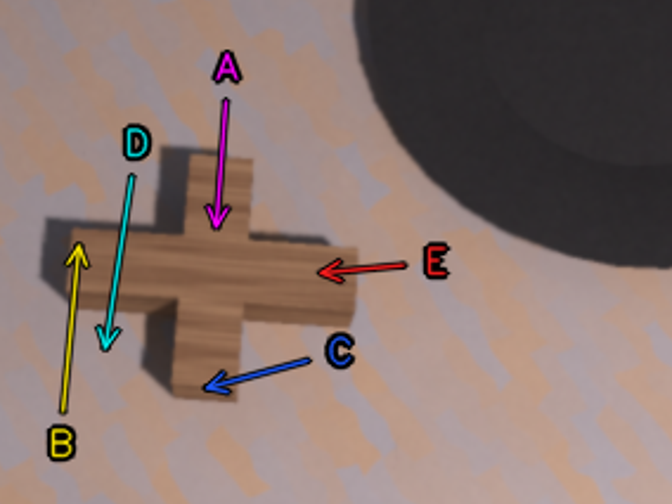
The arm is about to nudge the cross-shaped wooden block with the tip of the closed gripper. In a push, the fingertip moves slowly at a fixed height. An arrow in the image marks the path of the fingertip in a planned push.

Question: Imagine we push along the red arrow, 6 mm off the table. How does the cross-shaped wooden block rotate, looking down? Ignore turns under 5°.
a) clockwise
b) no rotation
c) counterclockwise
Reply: b
